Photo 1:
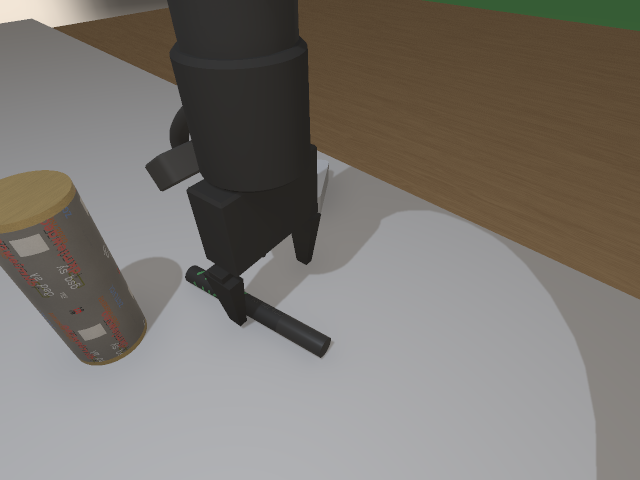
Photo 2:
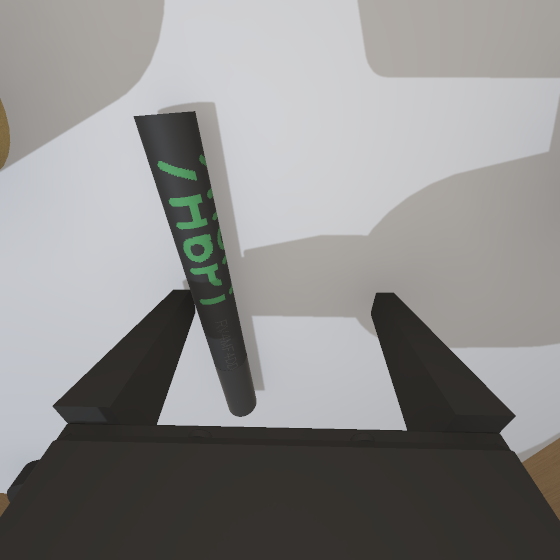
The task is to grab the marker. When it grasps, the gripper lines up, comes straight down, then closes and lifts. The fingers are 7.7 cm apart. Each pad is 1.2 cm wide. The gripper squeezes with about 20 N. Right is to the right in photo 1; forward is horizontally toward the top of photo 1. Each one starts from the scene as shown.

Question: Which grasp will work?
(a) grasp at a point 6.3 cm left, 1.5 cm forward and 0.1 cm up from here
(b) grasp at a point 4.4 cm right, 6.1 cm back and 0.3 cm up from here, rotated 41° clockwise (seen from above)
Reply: (a)

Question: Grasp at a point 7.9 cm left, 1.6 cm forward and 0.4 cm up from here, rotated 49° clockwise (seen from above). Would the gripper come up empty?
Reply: Yes

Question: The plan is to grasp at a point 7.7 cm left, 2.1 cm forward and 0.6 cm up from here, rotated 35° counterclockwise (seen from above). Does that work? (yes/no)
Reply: no

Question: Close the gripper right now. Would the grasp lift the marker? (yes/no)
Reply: yes

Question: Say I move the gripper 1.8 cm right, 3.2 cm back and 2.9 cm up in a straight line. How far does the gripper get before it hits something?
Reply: All the way

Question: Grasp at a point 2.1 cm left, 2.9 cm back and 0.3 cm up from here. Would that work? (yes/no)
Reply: yes

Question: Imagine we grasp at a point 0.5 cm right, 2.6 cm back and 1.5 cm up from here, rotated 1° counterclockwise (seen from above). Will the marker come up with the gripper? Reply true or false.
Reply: false

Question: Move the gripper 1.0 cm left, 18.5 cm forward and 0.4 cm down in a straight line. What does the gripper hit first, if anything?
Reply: The marker

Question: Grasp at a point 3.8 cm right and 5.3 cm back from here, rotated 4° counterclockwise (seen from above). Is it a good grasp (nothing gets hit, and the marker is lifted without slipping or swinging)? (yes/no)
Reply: yes

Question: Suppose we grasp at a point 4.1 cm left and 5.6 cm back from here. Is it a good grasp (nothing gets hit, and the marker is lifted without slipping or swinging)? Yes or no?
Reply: No

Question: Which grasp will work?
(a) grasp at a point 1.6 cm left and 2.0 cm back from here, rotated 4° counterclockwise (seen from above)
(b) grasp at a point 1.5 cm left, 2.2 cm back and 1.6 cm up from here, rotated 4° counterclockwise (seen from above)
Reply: (a)

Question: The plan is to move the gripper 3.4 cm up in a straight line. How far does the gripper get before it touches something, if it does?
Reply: All the way
